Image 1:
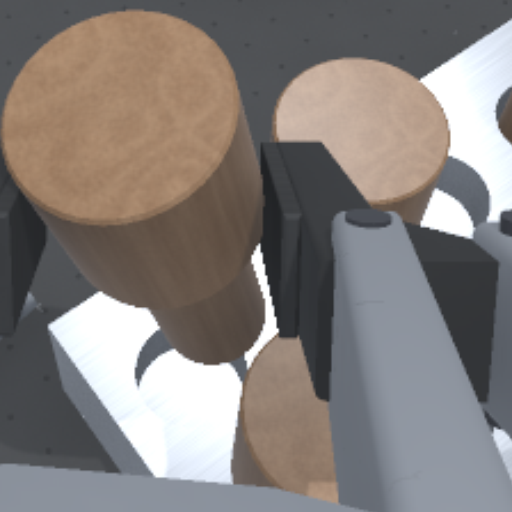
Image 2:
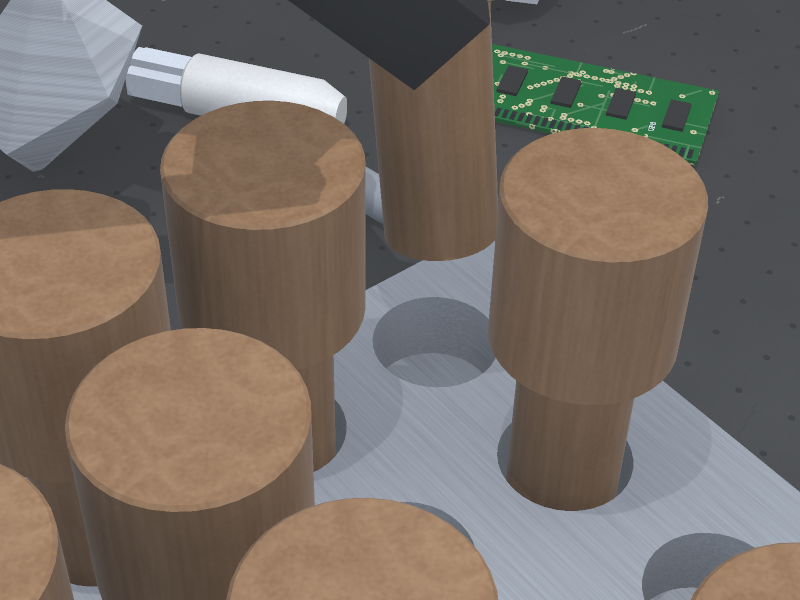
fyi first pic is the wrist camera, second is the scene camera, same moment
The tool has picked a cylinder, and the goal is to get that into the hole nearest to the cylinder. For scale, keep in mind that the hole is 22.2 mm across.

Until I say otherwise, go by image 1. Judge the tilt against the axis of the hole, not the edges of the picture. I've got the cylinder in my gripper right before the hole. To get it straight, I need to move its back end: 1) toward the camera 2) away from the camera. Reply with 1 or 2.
2
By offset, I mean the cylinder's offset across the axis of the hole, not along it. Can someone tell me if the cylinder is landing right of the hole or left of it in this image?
It's landing right of it.
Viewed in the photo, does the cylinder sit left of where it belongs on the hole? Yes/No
No
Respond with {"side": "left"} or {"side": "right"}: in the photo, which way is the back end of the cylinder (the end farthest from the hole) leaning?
{"side": "left"}
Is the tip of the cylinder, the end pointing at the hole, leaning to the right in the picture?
Yes
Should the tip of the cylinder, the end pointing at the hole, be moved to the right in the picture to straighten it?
No
